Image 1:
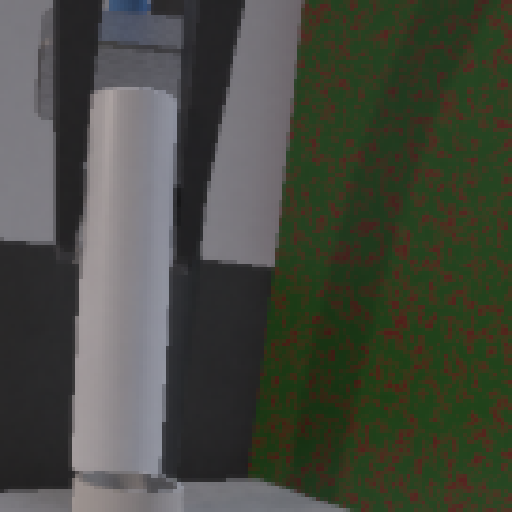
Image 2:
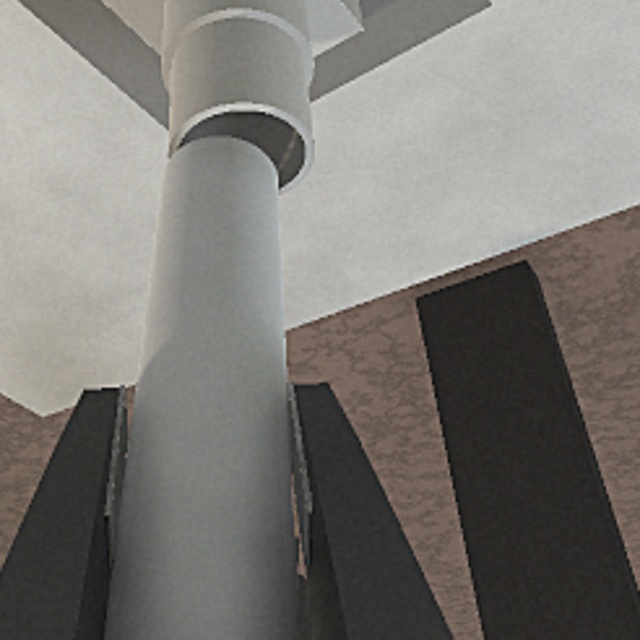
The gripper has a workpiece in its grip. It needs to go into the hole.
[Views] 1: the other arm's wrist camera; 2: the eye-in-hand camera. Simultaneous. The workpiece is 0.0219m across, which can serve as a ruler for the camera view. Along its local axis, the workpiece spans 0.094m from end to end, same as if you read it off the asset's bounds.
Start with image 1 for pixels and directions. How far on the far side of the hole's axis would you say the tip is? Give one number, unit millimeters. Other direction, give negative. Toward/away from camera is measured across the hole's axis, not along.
-4.4
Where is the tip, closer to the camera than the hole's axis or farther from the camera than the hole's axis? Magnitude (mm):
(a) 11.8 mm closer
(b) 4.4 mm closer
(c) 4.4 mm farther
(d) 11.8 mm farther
b
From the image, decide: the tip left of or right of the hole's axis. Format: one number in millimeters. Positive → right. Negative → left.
-3.7
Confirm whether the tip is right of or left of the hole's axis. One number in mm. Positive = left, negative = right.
+3.7
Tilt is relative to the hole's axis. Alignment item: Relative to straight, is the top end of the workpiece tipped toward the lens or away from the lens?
The top end is tipped 10° away from the lens.
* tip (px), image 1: (115, 471)
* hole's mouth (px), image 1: (129, 481)
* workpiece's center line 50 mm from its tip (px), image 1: (125, 269)
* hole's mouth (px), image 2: (241, 156)
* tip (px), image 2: (220, 183)
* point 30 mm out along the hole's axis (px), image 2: (247, 290)
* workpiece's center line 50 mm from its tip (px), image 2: (211, 402)
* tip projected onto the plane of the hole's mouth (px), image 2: (220, 171)
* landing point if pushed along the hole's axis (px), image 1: (114, 483)
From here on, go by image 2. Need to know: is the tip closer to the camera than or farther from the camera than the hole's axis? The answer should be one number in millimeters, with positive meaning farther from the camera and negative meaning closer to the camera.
+4.0
